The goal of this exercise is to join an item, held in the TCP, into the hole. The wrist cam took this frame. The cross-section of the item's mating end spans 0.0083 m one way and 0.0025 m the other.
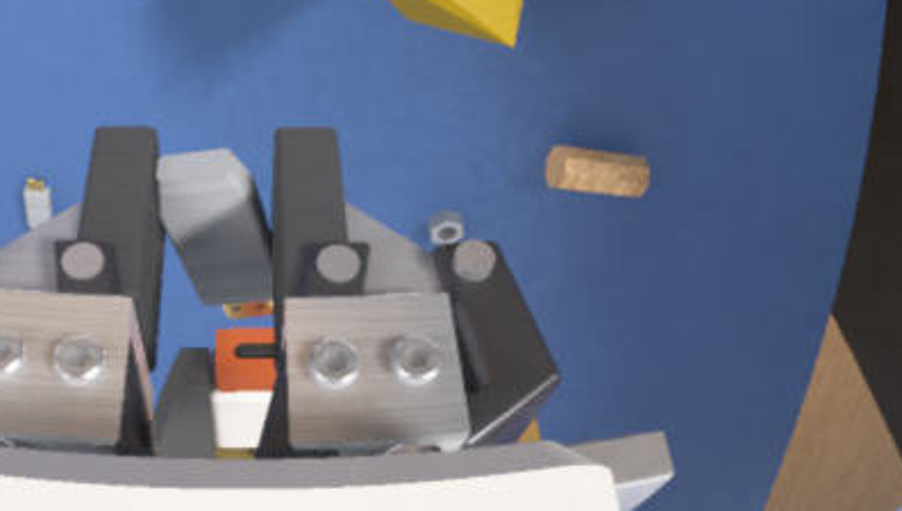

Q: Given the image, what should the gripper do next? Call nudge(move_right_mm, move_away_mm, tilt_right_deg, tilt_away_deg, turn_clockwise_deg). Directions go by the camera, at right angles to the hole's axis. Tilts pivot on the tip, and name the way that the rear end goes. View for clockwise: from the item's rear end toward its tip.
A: nudge(1.1, 3.3, 12, 0, -1)
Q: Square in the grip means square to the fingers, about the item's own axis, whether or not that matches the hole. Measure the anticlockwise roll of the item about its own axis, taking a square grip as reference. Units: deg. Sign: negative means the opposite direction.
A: 0
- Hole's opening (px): (258, 351)
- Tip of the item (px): (252, 311)
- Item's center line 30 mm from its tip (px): (206, 198)
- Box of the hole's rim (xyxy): [233, 343, 284, 359]
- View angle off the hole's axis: 26 deg
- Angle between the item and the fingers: 90 deg
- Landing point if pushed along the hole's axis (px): (251, 367)
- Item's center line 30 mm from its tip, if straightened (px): (254, 196)
